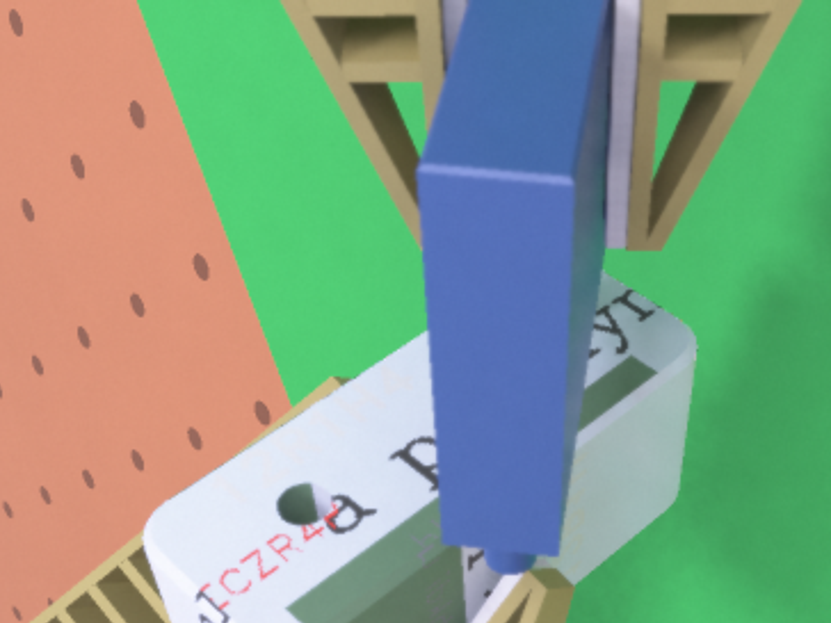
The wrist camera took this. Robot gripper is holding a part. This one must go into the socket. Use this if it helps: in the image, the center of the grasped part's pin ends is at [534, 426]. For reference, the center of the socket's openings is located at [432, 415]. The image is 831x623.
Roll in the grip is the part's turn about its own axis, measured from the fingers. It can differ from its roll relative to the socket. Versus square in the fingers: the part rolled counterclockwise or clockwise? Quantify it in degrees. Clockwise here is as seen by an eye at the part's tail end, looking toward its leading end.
Clockwise, 7°
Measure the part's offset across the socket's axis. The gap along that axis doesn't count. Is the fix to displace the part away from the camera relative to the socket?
Yes
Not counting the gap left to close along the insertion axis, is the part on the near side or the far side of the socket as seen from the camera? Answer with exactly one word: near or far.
near
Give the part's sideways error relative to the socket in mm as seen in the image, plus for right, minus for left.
+12 mm
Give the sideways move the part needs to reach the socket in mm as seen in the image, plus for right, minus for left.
-12 mm
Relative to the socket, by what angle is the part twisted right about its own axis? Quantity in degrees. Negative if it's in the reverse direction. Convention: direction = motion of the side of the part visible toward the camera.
37
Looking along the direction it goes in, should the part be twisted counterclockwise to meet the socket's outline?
No.
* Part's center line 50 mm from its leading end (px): [541, 35]
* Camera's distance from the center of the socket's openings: 16.1 cm
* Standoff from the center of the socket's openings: 1 mm
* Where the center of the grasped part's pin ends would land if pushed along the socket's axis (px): [534, 434]
